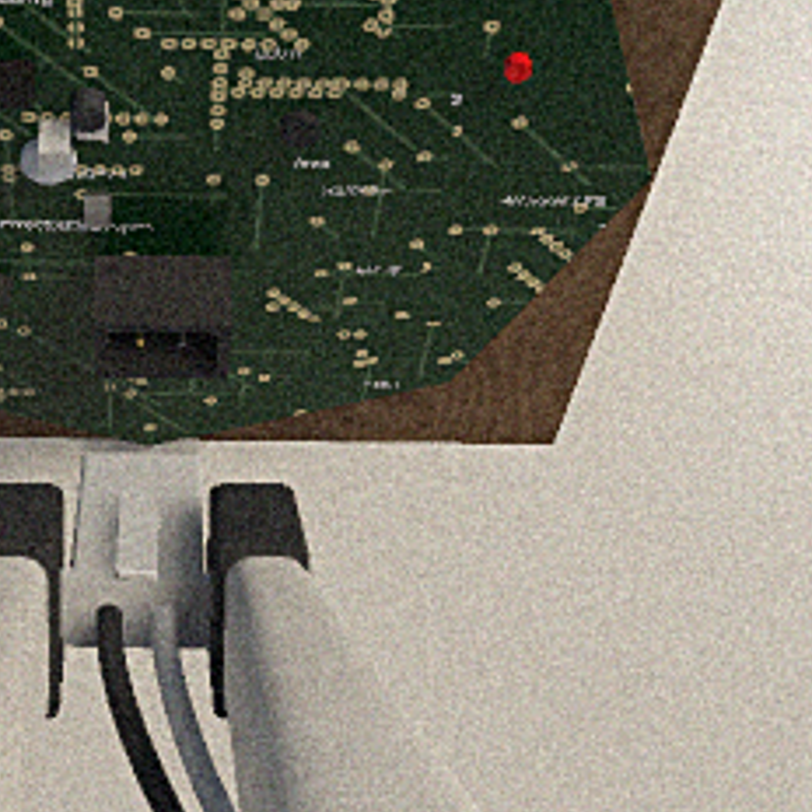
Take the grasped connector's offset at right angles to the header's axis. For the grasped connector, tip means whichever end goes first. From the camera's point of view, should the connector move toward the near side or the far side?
Toward the far side.
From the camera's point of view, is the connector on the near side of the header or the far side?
The near side.
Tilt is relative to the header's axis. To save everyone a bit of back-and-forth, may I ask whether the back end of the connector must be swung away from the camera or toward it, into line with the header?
Away
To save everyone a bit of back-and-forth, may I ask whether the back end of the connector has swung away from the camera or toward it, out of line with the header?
Toward
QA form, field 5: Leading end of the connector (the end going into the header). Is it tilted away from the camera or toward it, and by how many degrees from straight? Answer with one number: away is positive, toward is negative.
27°
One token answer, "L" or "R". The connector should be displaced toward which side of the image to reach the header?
R
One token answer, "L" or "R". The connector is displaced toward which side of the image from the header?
L
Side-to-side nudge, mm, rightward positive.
2.5 mm
